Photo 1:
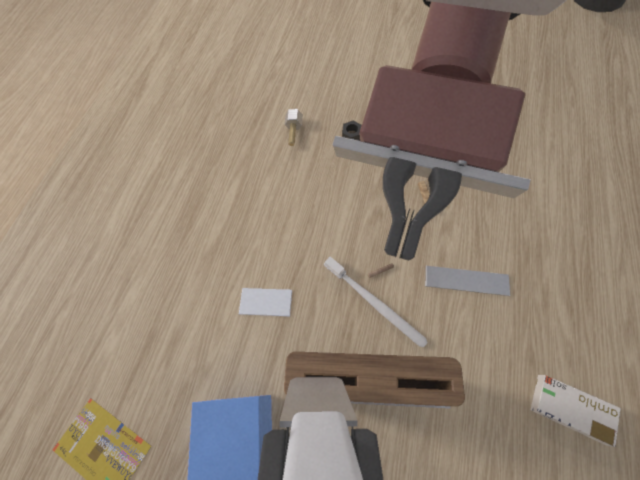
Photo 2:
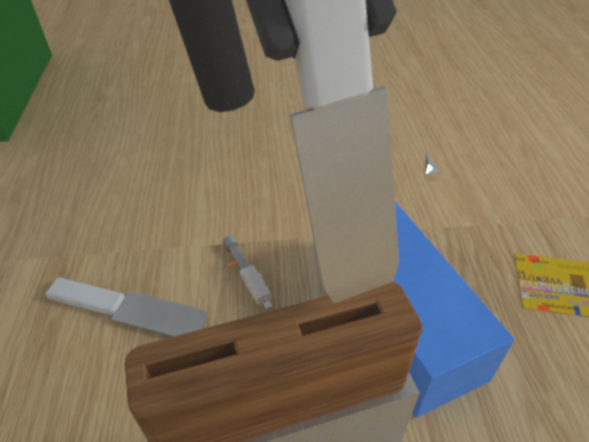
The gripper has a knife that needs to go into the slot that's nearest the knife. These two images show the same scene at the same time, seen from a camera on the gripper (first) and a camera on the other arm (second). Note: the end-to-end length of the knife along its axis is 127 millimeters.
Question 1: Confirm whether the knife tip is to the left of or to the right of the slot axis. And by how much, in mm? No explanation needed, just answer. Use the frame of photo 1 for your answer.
7.5 mm left

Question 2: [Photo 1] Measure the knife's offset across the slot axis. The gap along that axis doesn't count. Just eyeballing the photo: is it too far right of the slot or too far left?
It's too far left.

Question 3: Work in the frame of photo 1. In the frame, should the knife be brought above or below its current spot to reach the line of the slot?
Below

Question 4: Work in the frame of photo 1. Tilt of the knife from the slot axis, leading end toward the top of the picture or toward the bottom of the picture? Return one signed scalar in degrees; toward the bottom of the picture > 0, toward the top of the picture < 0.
-13

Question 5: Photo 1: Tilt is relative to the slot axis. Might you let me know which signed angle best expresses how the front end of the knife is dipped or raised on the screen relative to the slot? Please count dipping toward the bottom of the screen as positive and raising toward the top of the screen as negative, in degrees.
-13°

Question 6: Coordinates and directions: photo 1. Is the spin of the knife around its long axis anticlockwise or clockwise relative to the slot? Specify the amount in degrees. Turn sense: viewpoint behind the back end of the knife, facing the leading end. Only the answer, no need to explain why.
2° anticlockwise

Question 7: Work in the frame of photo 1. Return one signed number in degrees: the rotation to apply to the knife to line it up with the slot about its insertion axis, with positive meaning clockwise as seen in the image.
2

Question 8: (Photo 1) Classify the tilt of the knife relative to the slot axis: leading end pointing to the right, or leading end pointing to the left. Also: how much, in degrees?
5° left

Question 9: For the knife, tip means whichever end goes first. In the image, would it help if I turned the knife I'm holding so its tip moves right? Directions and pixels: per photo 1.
Yes
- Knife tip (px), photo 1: [315, 378]
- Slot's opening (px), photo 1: [330, 380]
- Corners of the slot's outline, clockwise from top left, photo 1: [305, 374], [356, 376], [356, 386], [304, 383]
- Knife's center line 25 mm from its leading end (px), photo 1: [316, 390]
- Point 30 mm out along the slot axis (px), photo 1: [328, 379]
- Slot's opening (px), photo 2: [340, 317]
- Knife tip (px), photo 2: [363, 291]
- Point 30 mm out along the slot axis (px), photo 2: [345, 262]
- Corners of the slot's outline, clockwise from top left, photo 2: [297, 322], [376, 301], [381, 312], [302, 334]
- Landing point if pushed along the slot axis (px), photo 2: [360, 312]
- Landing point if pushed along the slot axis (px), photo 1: [317, 378]

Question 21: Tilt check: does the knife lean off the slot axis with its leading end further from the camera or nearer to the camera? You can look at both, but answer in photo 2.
Nearer
